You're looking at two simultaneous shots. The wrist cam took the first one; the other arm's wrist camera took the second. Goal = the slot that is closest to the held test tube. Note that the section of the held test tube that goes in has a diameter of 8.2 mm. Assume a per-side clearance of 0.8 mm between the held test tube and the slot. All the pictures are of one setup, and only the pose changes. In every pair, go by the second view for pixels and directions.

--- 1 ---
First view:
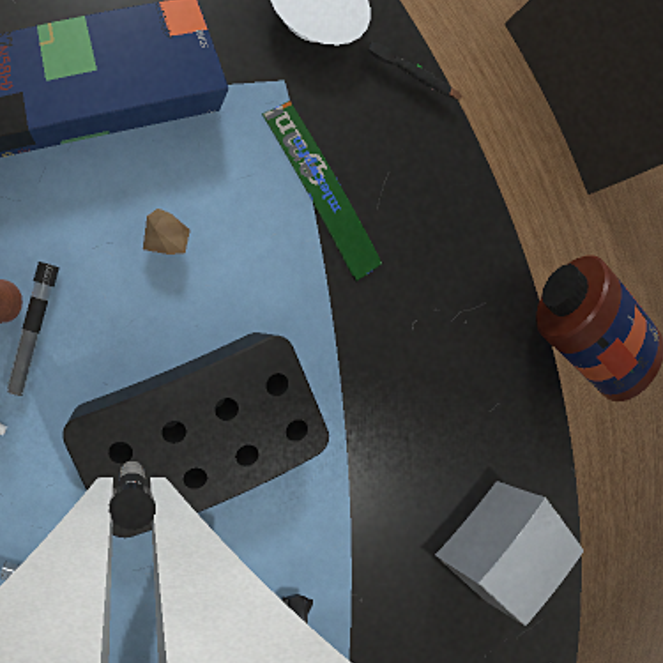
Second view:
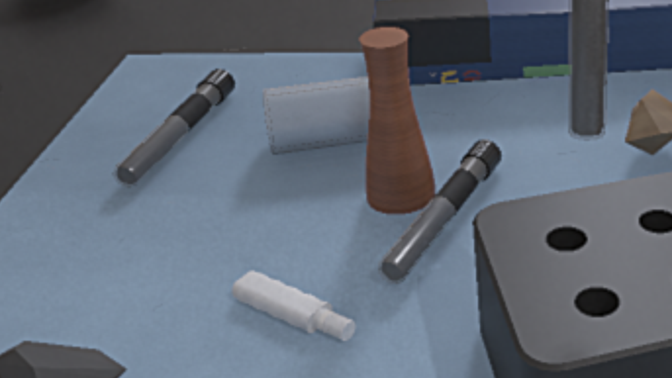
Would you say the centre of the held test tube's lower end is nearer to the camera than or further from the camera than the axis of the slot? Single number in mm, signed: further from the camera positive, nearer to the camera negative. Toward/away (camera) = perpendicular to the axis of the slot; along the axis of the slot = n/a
0.8
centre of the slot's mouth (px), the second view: x=566, y=238
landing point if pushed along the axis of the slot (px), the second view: x=586, y=236

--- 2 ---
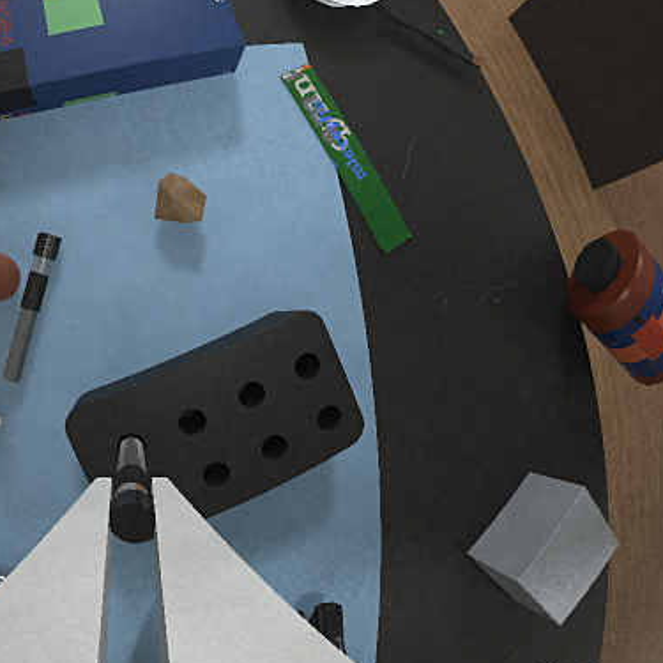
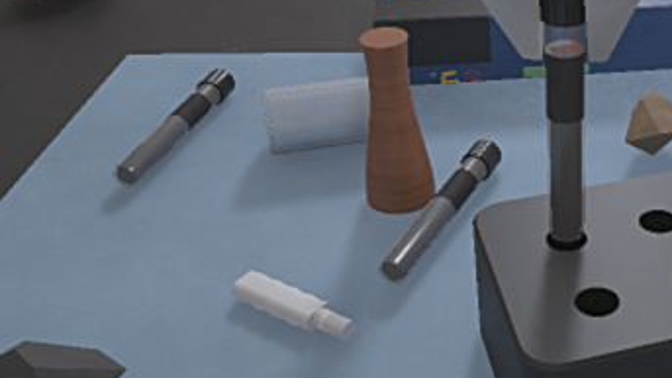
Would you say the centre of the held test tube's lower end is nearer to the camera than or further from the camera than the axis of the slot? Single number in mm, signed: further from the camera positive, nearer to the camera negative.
0.0
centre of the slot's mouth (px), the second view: x=566, y=238
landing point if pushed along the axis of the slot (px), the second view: x=566, y=238
